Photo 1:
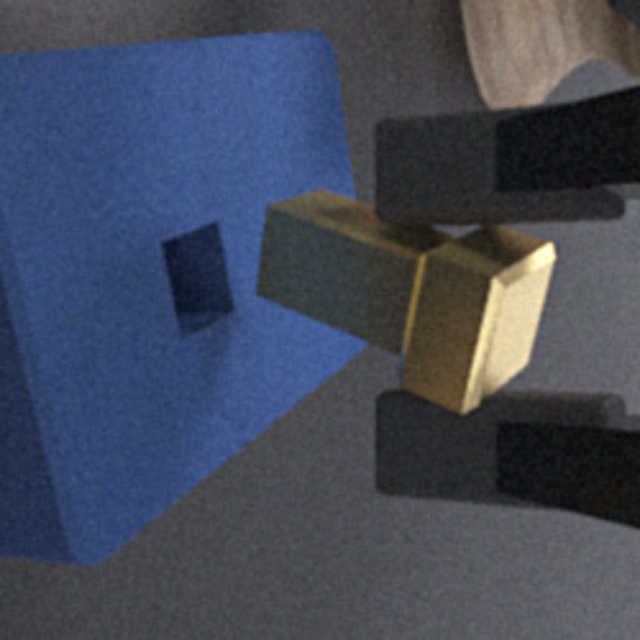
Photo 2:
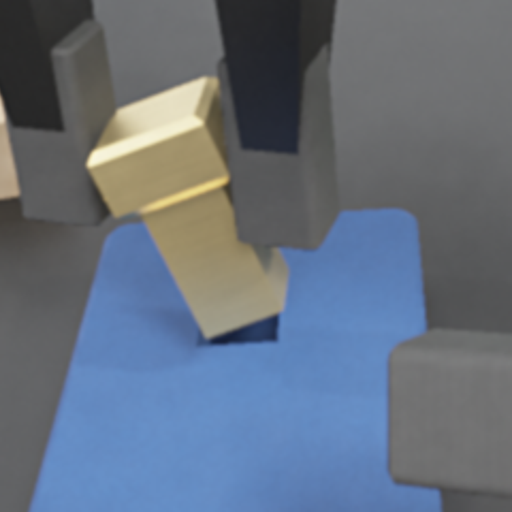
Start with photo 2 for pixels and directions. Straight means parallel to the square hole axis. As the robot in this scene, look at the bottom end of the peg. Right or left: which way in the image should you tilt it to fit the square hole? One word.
left

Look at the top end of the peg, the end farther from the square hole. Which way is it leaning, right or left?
Left

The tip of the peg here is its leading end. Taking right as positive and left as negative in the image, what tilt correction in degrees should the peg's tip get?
-18°

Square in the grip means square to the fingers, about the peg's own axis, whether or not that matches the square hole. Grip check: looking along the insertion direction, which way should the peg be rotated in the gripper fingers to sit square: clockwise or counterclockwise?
Clockwise

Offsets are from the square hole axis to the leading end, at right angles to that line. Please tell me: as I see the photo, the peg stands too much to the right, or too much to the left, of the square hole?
Too much to the right

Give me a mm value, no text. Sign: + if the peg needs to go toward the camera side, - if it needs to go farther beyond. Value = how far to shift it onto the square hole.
-6.8

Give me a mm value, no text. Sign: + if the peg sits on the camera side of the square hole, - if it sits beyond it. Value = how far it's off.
6.8

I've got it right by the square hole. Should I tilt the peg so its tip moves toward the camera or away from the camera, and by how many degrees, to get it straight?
Tip away from the camera, 10°
